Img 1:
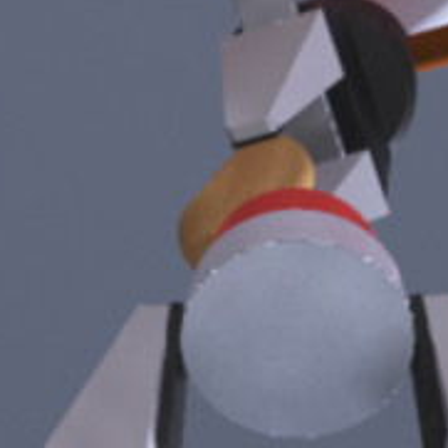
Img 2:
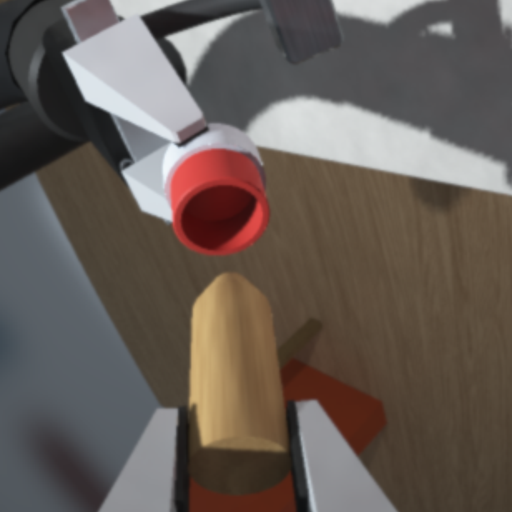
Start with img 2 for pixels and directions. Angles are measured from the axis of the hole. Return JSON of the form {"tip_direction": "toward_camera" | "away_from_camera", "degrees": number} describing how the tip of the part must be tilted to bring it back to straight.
{"tip_direction": "toward_camera", "degrees": 8}

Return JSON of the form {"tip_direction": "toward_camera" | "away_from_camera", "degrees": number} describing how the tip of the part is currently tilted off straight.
{"tip_direction": "away_from_camera", "degrees": 8}

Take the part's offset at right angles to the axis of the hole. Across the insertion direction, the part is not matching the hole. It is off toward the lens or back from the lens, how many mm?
Back from the lens, 12.3 mm.

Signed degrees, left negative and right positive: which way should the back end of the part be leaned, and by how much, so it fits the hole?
+4°

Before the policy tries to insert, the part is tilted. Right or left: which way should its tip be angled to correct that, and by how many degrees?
Left, 4 degrees
